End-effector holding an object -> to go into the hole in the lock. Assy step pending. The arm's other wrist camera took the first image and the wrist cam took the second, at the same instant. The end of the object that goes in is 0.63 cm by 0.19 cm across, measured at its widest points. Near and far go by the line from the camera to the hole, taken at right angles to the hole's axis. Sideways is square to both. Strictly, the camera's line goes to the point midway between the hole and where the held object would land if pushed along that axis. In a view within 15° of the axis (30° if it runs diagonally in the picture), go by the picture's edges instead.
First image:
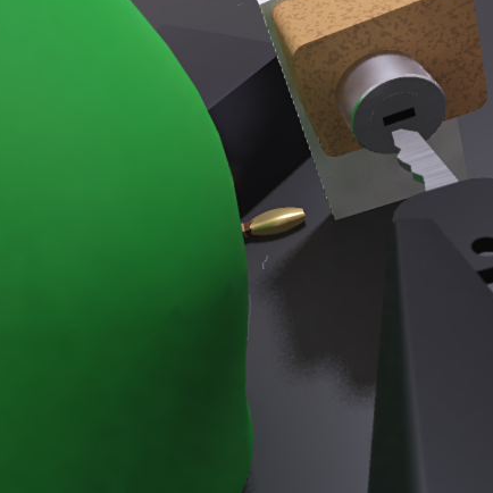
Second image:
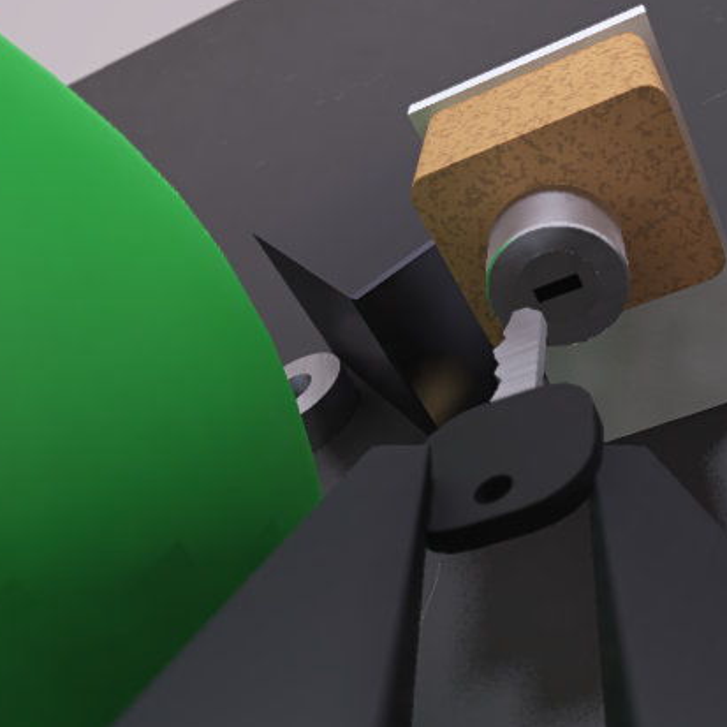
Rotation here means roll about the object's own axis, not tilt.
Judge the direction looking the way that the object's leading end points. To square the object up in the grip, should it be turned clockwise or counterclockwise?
clockwise

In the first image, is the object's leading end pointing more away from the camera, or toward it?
away
